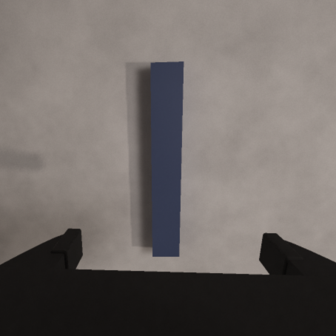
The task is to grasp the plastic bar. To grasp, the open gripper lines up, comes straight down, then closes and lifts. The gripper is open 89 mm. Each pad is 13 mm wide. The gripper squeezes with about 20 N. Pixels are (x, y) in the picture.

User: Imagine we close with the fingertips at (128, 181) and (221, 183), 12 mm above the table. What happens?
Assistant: It's held firmly, and lifts cleanly.
